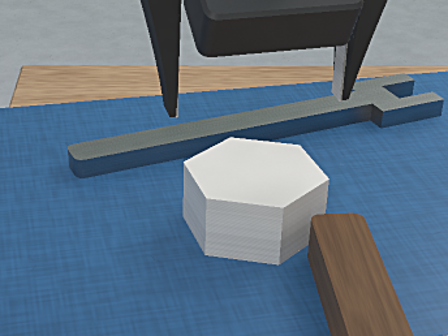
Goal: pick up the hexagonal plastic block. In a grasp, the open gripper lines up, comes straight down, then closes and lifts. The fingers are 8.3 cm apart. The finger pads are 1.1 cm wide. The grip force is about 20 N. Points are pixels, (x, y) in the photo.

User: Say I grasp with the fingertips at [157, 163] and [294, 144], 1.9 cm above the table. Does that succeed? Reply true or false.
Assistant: false
